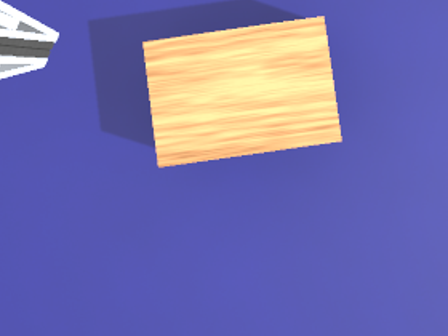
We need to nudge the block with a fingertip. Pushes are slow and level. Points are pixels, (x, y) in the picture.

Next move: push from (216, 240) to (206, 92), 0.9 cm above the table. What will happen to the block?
It slides, and turns clockwise by about 40° (seen from above).
